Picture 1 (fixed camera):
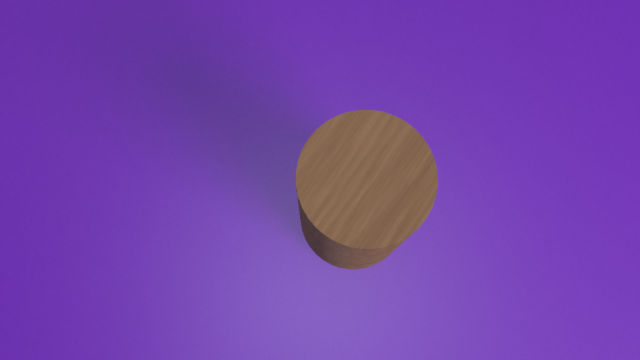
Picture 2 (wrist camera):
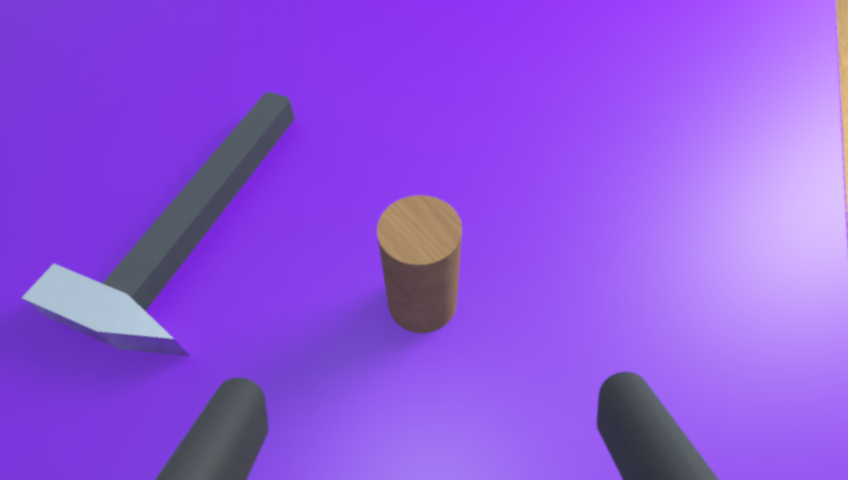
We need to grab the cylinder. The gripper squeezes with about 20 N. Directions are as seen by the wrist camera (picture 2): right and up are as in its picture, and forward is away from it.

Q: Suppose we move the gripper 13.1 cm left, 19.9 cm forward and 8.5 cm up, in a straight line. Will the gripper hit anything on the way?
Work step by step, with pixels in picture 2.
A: Path of the gripper's tip: (431, 407) to (221, 177)
Height above the table: 12.6 cm to 1.1 cm
After 11.4 cm, a finger hits the cylinder at (418, 264).
Answer: Yes.

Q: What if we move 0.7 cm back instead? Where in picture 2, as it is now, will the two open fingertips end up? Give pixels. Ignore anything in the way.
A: (260, 418) and (604, 413)

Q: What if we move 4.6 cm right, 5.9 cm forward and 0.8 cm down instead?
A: (434, 383) and (668, 380)

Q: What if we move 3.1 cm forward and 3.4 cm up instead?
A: (295, 274) and (565, 270)

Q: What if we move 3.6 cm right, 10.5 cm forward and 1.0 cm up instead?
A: (412, 316) and (603, 313)

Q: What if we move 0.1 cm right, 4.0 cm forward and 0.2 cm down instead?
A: (305, 379) and (561, 376)

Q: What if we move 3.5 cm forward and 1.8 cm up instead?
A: (298, 322) and (563, 318)

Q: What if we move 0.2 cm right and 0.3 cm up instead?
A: (276, 398) and (604, 393)
